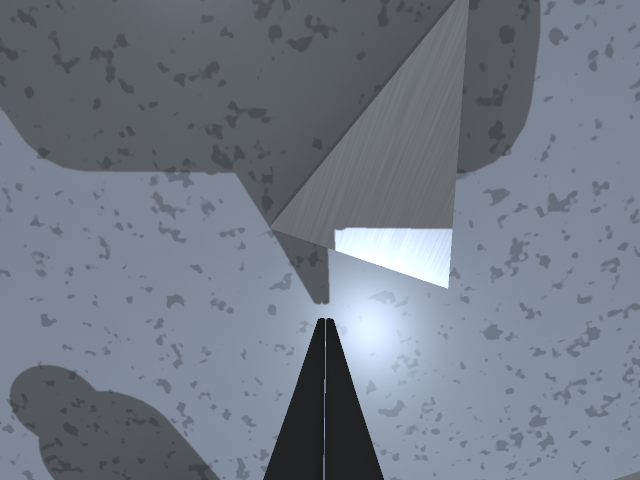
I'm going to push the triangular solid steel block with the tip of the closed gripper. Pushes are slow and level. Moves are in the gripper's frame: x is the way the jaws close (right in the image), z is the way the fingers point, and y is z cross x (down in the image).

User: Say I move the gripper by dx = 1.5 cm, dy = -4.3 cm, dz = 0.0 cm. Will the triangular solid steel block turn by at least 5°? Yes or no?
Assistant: No

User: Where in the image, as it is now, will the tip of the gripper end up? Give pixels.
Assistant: (369, 214)

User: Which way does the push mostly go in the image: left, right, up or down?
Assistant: up

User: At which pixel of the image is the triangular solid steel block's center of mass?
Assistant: (387, 172)
